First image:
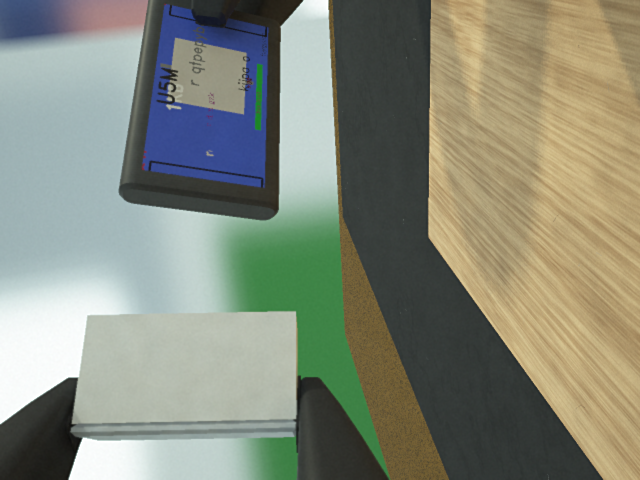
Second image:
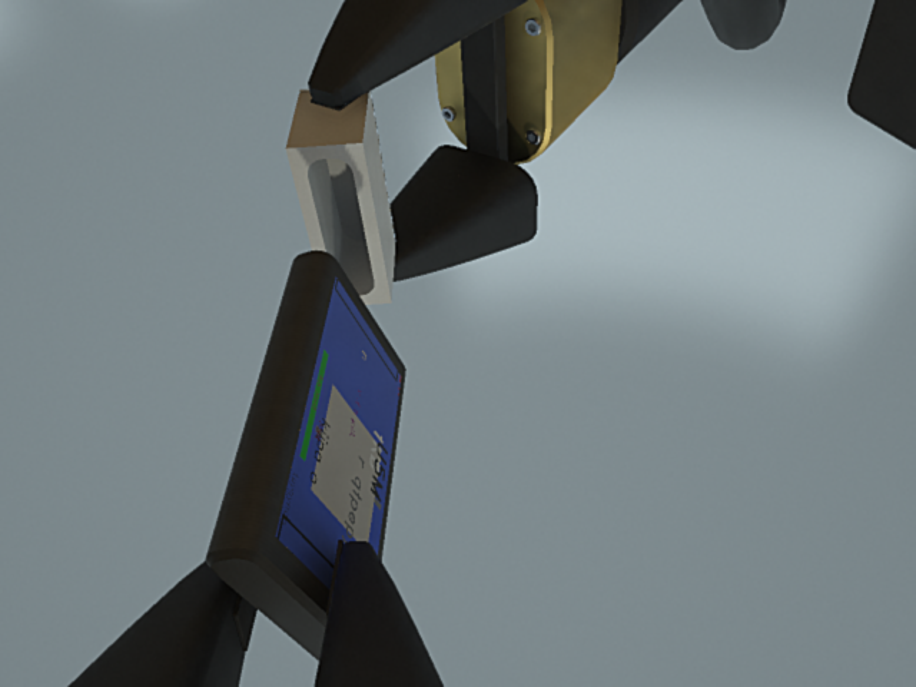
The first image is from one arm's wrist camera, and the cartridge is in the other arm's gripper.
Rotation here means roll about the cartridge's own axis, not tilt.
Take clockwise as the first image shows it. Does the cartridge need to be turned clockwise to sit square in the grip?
No

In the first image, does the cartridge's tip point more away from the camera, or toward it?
Toward
